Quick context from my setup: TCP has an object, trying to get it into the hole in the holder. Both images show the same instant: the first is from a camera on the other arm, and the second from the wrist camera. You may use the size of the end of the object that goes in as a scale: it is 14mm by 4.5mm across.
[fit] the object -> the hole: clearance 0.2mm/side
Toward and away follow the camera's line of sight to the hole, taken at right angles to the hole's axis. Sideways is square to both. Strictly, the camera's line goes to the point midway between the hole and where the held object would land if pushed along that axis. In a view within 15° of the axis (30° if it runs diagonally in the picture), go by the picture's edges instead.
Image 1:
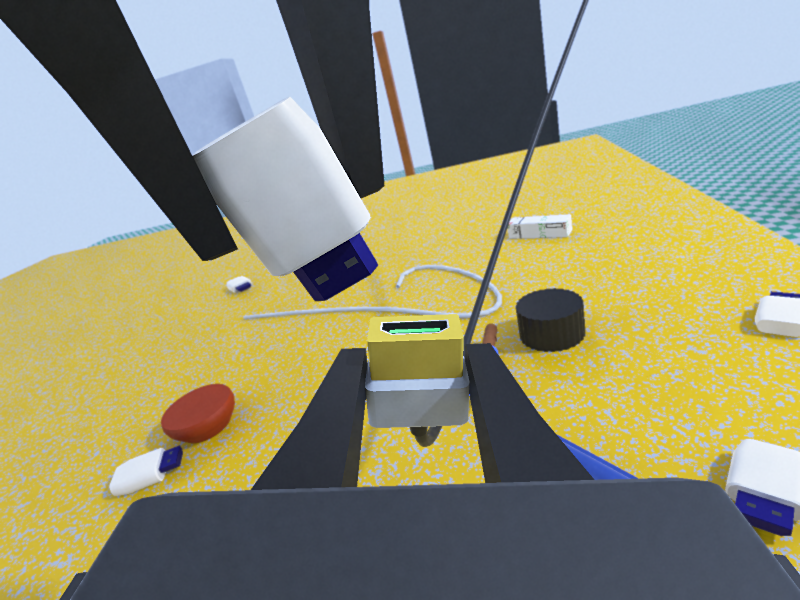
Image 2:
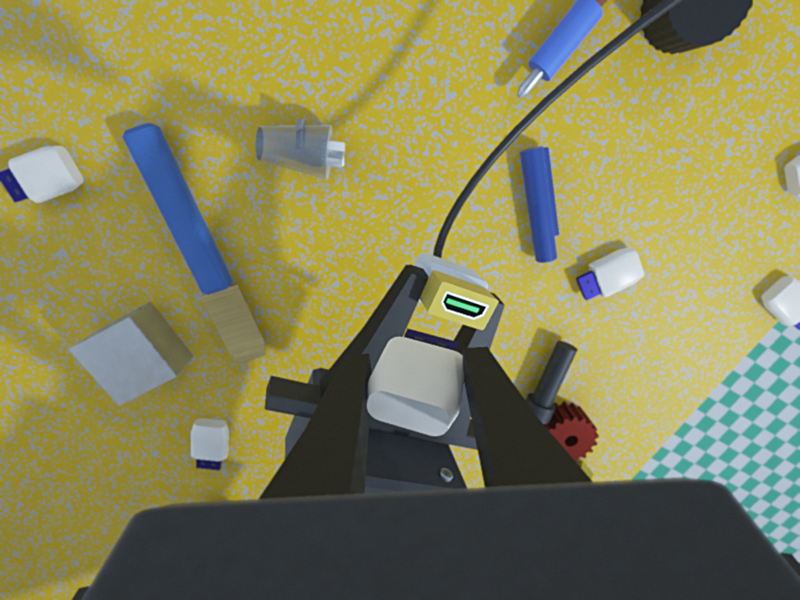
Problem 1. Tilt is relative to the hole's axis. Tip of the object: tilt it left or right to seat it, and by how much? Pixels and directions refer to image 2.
Left by 19°

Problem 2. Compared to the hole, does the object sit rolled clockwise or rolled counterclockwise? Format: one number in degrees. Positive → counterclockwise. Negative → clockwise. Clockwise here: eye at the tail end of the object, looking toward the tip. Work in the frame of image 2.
13

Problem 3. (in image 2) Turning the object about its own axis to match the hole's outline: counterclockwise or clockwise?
clockwise

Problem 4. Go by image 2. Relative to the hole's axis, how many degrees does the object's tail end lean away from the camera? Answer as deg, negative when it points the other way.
-16

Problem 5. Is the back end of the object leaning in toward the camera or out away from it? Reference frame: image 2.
toward

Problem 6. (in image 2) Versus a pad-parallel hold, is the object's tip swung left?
no

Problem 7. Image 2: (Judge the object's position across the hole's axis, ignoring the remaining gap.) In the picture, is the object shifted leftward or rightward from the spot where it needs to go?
It's shifted leftward.

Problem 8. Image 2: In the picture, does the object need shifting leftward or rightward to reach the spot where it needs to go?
It needs shifting rightward.
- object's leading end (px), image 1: (347, 283)
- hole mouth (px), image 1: (414, 327)
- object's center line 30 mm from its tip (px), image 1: (249, 138)
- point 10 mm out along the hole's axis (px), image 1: (413, 286)
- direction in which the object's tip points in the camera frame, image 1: [0.44, 0.73, 0.52]
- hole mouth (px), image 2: (463, 306)
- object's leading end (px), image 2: (430, 341)
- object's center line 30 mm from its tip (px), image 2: (409, 407)
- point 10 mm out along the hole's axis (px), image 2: (475, 321)
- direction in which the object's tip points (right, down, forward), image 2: [0.20, -0.38, 0.90]
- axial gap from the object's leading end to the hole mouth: 14.7 mm
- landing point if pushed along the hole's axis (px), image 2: (417, 317)
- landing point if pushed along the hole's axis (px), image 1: (354, 348)
